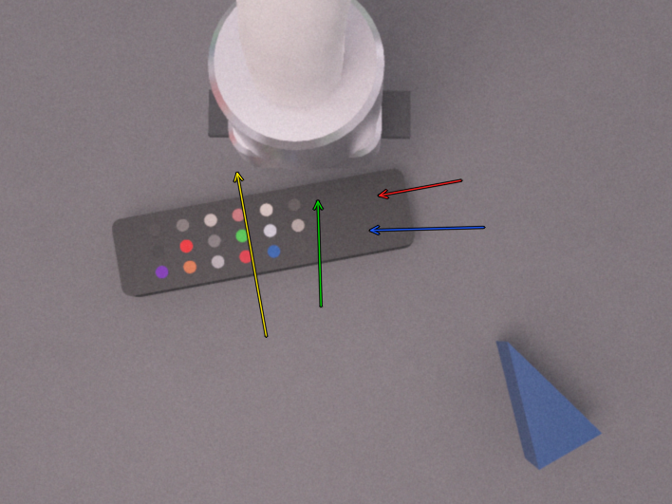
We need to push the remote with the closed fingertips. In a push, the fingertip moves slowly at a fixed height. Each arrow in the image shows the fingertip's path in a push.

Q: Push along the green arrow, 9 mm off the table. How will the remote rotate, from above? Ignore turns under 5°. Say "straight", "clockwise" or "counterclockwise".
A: counterclockwise
